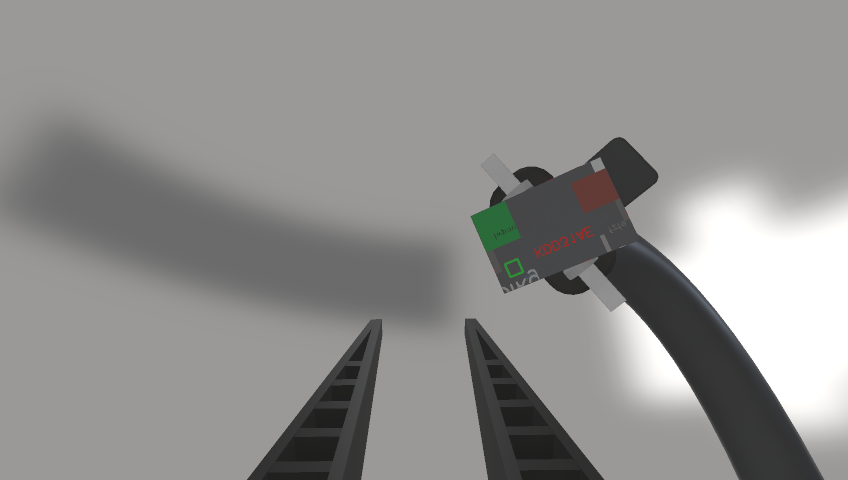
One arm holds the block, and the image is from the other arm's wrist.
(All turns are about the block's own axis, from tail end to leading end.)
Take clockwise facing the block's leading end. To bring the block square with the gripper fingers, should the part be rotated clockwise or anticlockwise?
Anticlockwise

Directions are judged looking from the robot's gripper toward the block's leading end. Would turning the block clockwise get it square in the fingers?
Yes

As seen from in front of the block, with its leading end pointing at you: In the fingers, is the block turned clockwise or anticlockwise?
Clockwise
